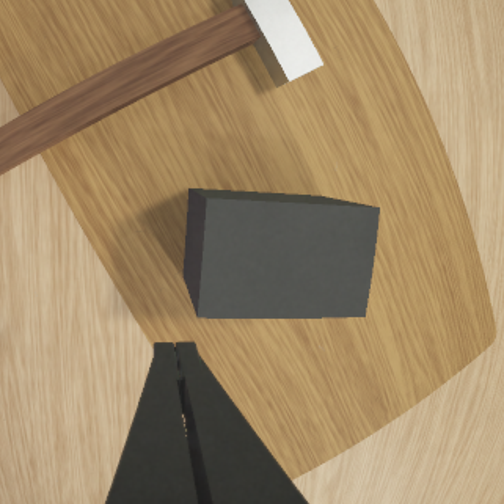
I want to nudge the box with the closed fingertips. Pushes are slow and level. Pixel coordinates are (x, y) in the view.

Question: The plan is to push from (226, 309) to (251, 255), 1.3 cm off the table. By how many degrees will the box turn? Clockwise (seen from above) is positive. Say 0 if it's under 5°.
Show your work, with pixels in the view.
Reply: In the view, it goes mostly up.
The center of mass is at (271, 247). Projected to the push's height, it's at (258, 238).
The push's line passes through the center of mass.
Pushing up, through the center of mass, slides it with almost no turn.
Answer: 0
